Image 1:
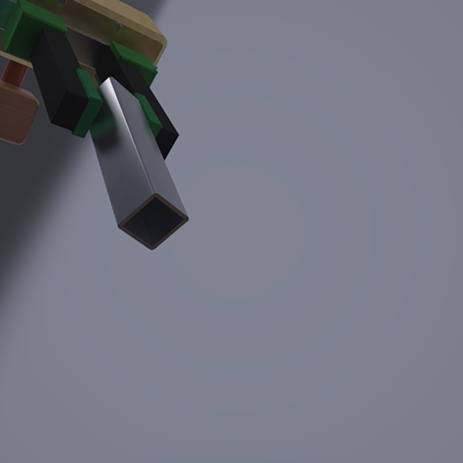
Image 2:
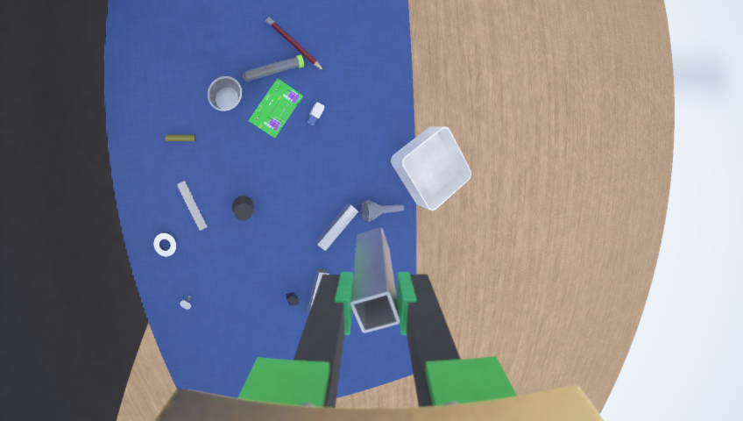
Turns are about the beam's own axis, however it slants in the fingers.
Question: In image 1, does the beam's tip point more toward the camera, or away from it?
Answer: toward

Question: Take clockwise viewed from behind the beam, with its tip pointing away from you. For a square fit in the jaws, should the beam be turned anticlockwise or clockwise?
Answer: clockwise

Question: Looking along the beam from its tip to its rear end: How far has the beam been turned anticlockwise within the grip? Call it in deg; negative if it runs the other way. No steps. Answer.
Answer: -18

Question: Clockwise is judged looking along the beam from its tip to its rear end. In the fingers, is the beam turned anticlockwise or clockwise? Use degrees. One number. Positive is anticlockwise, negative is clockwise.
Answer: -18
